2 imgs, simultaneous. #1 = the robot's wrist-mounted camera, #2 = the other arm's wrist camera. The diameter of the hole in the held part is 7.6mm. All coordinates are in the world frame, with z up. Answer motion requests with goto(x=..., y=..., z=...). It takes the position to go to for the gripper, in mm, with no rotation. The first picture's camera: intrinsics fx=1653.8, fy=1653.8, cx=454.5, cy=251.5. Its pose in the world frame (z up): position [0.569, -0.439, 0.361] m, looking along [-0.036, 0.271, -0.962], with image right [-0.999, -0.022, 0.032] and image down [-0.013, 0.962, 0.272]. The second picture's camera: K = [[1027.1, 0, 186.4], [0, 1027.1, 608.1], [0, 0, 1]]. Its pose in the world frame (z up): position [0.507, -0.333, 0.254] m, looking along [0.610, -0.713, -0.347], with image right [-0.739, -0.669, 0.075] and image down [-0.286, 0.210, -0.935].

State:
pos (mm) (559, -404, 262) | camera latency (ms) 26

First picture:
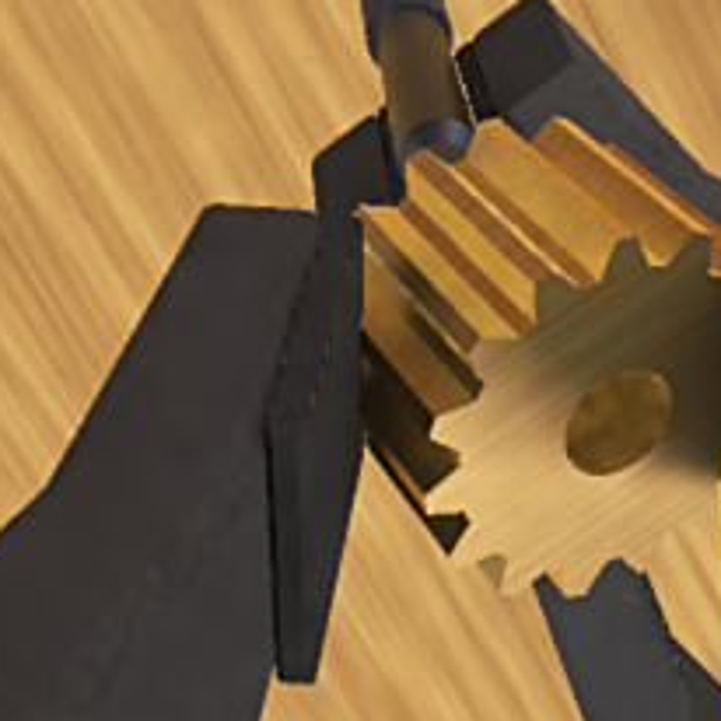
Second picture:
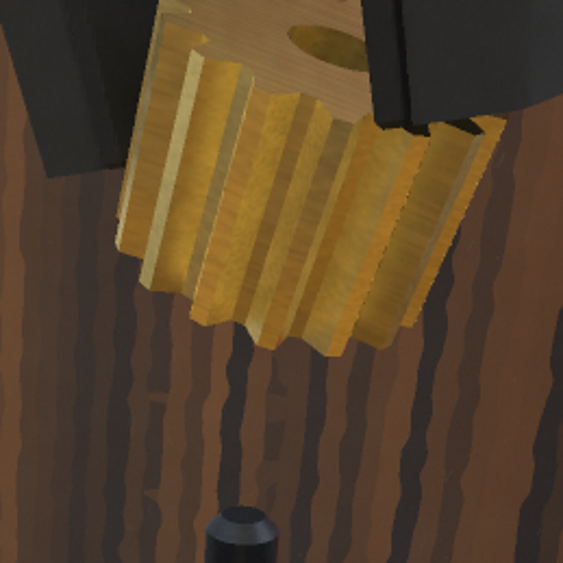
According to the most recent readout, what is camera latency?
26 ms
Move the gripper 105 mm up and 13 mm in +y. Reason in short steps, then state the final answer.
Now at (559, -404, 262)
Move by (0, 13, 105)
x: 559 + 0 = 559
y: -404 + 13 = -391
z: 262 + 105 = 367
Answer: goto(x=559, y=-391, z=367)
